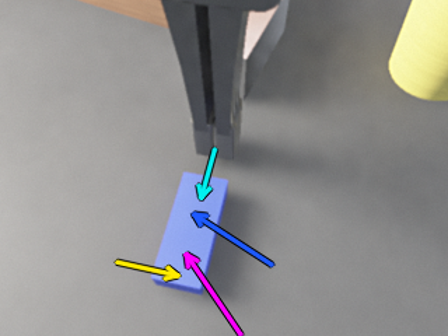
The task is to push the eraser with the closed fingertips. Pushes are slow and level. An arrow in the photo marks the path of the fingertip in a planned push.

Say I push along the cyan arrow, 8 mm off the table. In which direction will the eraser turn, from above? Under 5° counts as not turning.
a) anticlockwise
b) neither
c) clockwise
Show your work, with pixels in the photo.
The push goes from [214, 149] to [201, 197].
In the photo, it goes mostly down.
The center of mass is at [192, 231].
The push's line passes through the center of mass.
Pushing down, through the center of mass, slides it with almost no turn.
Answer: b
